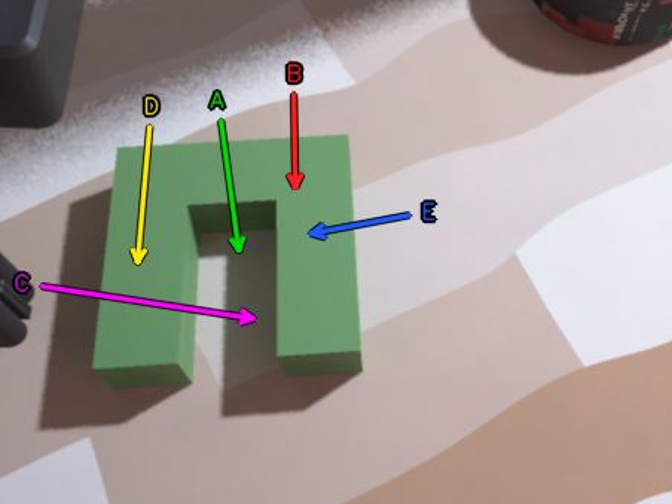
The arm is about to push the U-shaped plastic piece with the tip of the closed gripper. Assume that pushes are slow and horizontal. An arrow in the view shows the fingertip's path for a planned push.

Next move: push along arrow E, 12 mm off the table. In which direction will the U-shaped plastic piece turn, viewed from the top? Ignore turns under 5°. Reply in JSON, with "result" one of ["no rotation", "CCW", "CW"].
{"result": "no rotation"}
